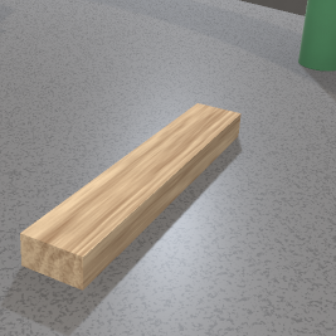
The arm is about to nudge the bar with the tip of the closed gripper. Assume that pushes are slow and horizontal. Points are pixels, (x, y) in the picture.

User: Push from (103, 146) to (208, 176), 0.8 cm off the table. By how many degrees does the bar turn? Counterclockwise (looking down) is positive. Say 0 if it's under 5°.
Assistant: -30

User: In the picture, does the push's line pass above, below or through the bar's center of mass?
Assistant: Above it

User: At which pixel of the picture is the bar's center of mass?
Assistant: (154, 173)

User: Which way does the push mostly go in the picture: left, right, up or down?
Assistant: right
